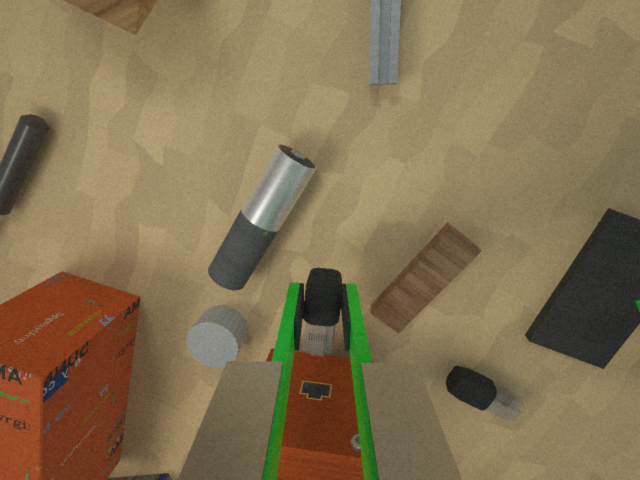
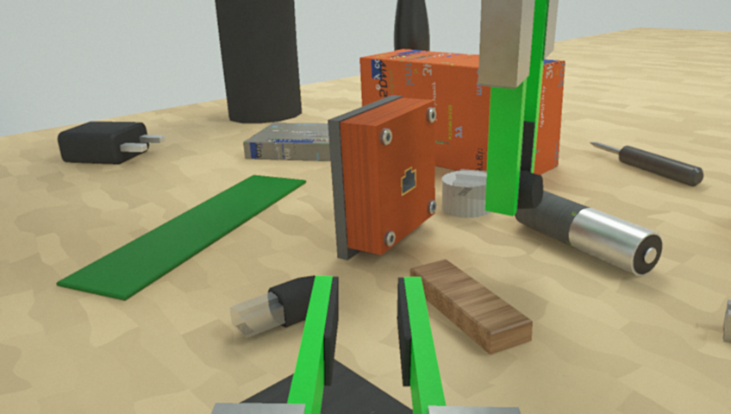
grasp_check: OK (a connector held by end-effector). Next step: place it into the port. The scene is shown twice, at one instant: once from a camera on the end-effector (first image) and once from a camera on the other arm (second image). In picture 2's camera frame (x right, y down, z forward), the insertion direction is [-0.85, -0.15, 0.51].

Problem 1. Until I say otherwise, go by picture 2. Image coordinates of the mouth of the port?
(408, 182)
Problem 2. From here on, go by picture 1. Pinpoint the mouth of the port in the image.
(315, 388)
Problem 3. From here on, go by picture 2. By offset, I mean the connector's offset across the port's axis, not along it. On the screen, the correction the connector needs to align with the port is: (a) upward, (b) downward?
(b) downward
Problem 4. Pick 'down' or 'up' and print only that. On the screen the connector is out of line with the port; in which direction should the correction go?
down
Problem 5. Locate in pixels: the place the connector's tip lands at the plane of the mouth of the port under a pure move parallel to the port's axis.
(408, 176)
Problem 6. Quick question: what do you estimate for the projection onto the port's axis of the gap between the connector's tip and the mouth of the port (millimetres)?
23.5
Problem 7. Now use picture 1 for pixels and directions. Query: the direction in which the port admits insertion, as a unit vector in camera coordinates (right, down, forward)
[-0.05, 0.94, 0.34]
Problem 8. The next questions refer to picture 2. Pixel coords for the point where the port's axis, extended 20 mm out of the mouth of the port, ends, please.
(451, 188)
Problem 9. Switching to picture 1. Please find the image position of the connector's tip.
(317, 346)
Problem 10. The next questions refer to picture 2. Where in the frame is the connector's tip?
(459, 183)
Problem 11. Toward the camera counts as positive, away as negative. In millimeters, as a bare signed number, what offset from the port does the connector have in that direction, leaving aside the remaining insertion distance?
0.8
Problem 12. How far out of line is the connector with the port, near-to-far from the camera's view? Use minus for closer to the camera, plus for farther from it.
-0.8 mm
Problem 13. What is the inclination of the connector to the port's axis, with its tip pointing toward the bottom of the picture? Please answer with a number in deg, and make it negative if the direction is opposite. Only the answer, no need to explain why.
2
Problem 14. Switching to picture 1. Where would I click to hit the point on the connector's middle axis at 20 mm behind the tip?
(322, 305)
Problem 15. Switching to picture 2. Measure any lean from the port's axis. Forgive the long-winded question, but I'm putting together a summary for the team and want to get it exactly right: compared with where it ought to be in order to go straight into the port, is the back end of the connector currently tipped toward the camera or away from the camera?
Toward
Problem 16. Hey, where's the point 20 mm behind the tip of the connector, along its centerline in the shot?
(505, 188)
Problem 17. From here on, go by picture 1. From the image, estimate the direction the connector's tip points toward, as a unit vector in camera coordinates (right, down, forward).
[-0.10, 0.91, 0.41]
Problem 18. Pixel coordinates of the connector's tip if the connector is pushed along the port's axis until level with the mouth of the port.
(314, 393)
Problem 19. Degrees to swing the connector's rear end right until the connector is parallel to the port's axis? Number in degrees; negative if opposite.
-3
